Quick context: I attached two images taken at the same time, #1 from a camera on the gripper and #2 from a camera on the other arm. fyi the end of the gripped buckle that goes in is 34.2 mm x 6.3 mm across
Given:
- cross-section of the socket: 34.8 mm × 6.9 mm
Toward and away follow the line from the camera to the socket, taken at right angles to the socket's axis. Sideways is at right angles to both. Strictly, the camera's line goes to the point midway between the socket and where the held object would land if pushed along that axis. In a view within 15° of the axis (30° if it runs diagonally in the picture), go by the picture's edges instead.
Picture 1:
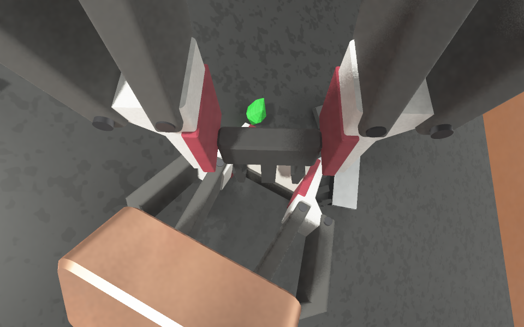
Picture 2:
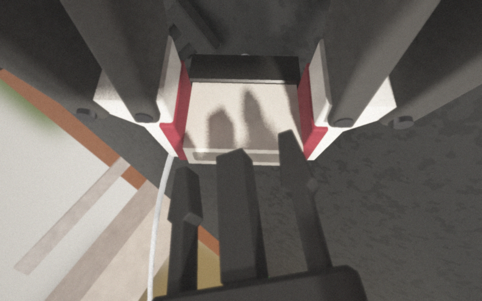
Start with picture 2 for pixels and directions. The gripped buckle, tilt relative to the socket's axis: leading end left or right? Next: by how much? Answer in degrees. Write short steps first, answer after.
Leading end at (234, 156)
20 mm back along its center line: (241, 240)
If it were straight, that would be at (230, 243)
The difference has a component of 10.9 px right
At about 4.95 px/mm, that's 10.9 / 4.95 = 2.2 mm
Its back end leans asin(2.2 / 20) = 6° that way, so its leading end points left
=> 6° left
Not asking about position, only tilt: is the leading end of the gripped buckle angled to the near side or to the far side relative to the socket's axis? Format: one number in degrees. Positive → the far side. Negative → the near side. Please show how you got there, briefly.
If it were straight, the gripped buckle would be seen about 64° from end-on
It's seen about 56° from end-on
Its back end leans 64 - 56 = 8° to the near side, so its leading end points to the far side
=> 8
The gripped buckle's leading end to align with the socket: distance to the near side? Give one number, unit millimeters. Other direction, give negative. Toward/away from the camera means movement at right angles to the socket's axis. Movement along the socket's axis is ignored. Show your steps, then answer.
Picture 2: leading end at (234, 156), socket at (242, 157)
Picture 1: leading end at (268, 177), socket at (280, 151)
Let g be the gap along the axis, d the offset away from picture 2's camera, and s the offset to the right in picture 2
s ≈ -2.4 mm
In picture 2 it looks -0.1 mm out along the axis: 0.9 g + 0.44 d + 0.01 s = -0.1
In picture 1 it looks -14.8 mm out along the axis: 0.51 g + 0.85 d + 0.08 s = -14.8
Solving: g = 11.8 mm, d = -24.2 mm
=> -24.2
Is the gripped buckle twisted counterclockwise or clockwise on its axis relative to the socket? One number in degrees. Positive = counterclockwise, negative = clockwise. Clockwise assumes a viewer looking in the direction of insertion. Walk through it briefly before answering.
Across its leading end, its midline runs from (182, 174) to (295, 136)
Matched to the socket, that would run from (170, 161) to (296, 152)
So it's rolled about 25° counterclockwise
=> 25
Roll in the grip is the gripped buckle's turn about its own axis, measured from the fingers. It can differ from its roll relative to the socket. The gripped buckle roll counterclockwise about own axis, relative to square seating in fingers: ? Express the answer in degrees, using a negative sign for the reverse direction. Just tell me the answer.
0
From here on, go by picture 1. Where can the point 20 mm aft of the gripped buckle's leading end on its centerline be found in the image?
(268, 162)
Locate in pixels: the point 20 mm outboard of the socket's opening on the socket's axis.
(287, 133)
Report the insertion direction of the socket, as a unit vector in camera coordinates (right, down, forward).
[-0.15, 0.43, 0.89]
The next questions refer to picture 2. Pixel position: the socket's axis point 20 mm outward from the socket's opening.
(241, 214)
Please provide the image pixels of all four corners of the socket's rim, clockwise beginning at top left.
(191, 151), (294, 154), (290, 162), (194, 160)
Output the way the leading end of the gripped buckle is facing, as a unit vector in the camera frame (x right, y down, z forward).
[-0.09, -0.81, 0.58]
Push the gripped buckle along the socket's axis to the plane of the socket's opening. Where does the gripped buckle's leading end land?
(236, 117)
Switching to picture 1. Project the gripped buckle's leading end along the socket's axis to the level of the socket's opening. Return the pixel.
(264, 185)
